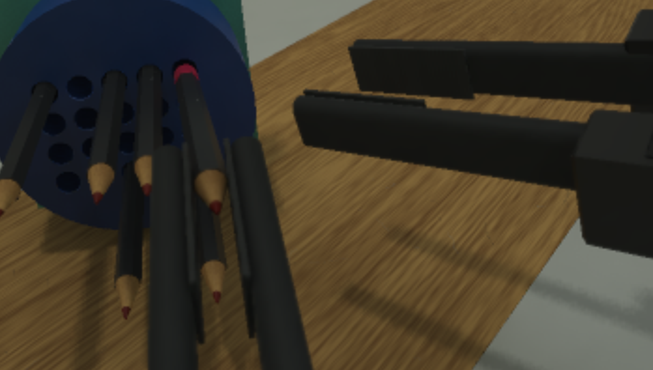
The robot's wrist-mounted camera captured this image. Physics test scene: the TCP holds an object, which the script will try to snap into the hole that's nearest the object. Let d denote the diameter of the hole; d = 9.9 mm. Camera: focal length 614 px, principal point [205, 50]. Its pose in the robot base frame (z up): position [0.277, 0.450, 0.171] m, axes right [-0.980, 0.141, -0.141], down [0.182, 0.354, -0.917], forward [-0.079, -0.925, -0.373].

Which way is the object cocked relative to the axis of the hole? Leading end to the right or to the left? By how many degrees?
2° left
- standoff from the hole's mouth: 1 mm
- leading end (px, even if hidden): [185, 75]
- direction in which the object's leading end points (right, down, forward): [-0.09, -0.21, 0.97]

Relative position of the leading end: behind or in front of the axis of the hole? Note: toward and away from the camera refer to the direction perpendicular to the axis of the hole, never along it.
behind

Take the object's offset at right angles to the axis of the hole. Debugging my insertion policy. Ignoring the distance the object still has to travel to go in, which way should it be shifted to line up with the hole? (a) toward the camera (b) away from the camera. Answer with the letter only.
a

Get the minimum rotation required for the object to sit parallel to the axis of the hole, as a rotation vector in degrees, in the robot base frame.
[-9, 1, -2]

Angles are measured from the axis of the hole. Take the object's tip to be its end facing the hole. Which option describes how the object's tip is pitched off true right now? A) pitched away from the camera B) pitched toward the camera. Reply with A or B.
A

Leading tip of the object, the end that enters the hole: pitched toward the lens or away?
Away
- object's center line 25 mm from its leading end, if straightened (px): [188, 104]

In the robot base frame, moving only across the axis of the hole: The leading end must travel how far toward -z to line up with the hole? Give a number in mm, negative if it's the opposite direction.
-1
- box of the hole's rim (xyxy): [171, 59, 197, 82]

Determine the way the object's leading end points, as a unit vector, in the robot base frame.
[-0.03, -0.99, -0.16]
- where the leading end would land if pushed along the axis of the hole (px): [185, 74]
